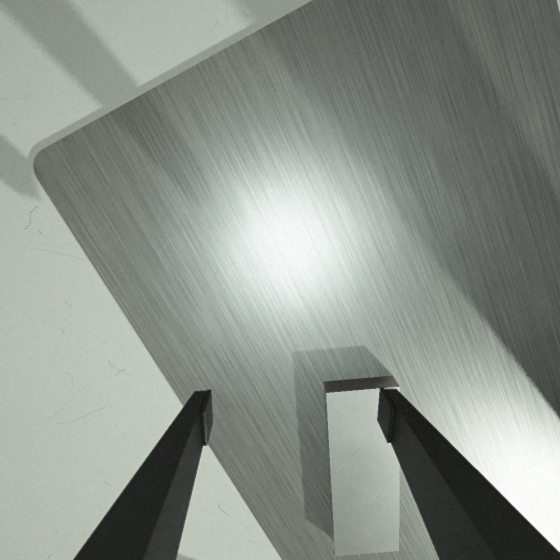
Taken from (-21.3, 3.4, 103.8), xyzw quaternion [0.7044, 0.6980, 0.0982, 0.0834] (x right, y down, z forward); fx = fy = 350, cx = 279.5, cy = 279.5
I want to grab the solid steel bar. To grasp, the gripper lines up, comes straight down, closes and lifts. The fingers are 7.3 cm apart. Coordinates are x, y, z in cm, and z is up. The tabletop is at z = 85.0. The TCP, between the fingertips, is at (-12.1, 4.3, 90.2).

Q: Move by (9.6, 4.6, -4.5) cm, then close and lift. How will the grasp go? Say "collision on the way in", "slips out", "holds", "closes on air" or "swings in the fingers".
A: holds

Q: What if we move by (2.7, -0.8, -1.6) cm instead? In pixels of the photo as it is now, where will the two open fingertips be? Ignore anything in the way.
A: (204, 435) and (349, 433)

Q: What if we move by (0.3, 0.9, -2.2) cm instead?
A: (238, 383) and (383, 382)

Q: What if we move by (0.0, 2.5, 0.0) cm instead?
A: (268, 404) and (432, 402)
